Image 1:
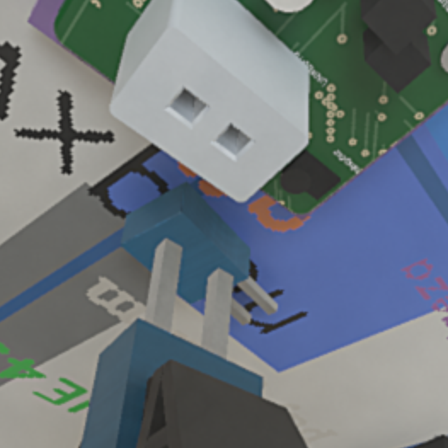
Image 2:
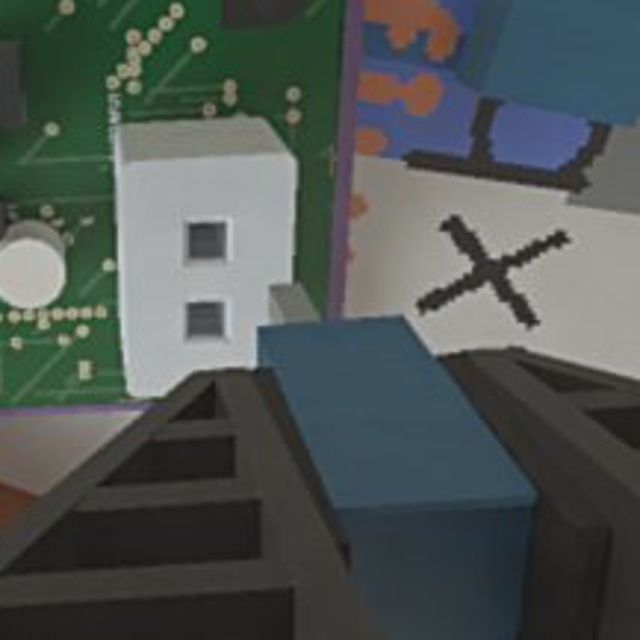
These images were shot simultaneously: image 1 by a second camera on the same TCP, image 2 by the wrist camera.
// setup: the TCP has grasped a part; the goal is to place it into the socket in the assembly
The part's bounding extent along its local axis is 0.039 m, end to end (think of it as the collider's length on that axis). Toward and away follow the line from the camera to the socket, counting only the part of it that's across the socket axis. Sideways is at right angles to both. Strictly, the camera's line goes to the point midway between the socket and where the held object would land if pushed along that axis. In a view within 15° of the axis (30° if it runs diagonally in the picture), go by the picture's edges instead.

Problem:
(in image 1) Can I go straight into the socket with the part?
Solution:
No. Move the part 4.1 mm toward the viewer. Then guide it straight in.
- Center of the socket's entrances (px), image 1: [211, 126]
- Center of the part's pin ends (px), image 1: [195, 262]
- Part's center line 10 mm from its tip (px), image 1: [188, 323]
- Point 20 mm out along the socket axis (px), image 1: [198, 227]
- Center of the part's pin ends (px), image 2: [283, 346]
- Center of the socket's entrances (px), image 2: [207, 282]
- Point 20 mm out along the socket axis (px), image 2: [235, 363]
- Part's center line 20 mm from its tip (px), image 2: [338, 469]
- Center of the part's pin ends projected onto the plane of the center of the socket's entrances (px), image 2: [243, 258]
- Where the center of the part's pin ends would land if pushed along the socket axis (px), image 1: [209, 150]
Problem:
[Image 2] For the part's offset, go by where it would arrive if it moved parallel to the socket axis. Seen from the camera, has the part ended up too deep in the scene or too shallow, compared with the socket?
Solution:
Too shallow
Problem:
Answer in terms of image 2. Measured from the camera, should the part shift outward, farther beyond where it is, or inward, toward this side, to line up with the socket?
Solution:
Outward
